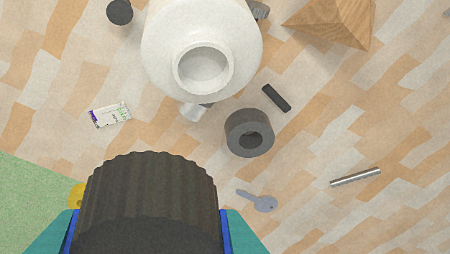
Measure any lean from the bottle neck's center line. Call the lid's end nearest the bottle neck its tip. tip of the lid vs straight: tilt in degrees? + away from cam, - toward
-4°
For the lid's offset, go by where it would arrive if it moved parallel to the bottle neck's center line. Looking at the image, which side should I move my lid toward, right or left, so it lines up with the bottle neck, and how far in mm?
Right, 21.2 mm
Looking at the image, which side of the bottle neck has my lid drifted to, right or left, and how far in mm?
Left, 21.2 mm
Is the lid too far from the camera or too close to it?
Too close to the camera, by 7.7 mm.
